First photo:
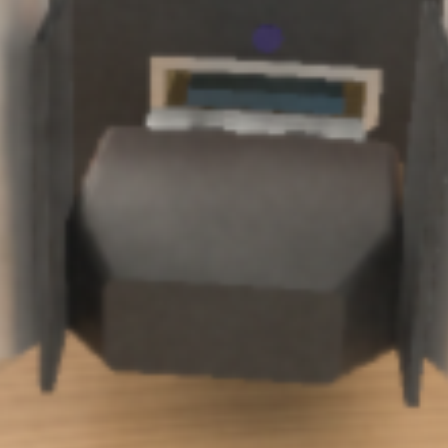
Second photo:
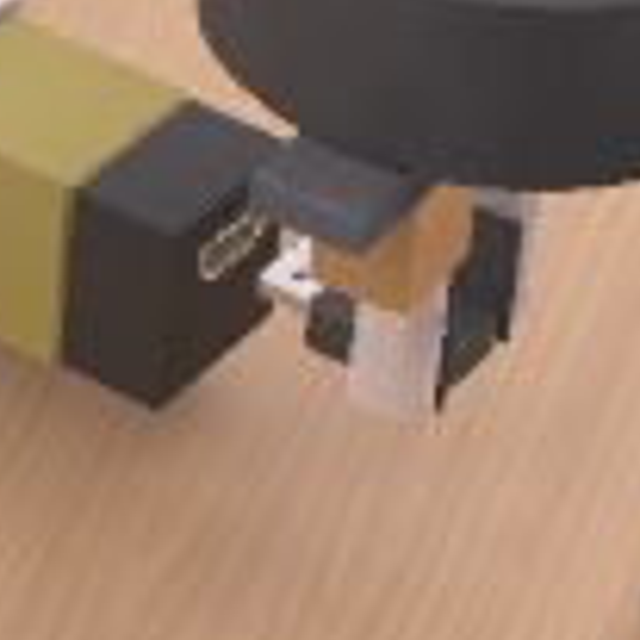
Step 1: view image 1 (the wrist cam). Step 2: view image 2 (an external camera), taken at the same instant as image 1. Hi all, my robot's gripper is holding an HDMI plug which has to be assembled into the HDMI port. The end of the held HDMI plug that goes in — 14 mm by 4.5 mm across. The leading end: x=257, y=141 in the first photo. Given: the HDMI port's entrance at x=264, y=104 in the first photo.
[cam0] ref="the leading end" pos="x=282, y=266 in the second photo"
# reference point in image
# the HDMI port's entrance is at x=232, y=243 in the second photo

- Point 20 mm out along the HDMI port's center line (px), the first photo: x=245, y=207
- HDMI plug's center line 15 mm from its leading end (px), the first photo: x=241, y=225
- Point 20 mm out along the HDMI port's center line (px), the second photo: x=359, y=302
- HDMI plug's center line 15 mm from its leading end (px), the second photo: x=378, y=311
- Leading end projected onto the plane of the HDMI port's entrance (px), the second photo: x=232, y=243
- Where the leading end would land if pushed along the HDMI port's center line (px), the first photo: x=263, y=105
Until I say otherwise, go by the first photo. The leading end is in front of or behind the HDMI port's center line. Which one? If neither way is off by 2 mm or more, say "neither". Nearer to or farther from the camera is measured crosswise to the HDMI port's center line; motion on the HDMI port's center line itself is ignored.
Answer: neither
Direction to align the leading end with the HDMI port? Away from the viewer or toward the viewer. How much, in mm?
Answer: 0.0 mm
